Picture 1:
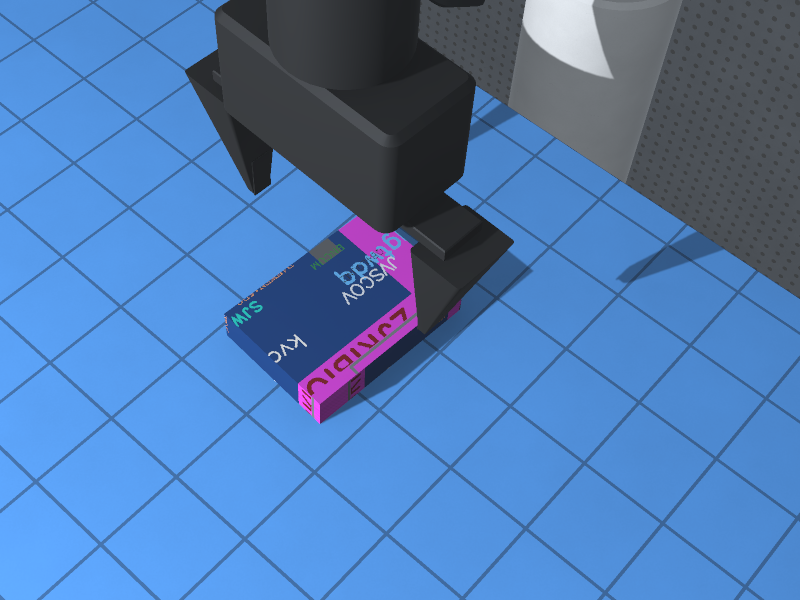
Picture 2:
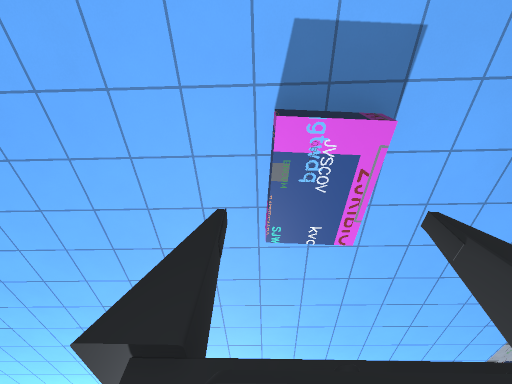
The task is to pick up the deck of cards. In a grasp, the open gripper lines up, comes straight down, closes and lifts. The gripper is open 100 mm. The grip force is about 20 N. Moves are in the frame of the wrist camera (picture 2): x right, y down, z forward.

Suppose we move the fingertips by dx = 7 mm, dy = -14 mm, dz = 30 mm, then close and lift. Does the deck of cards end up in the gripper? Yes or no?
Yes

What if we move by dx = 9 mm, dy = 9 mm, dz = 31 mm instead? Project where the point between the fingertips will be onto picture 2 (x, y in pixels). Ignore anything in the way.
(325, 226)
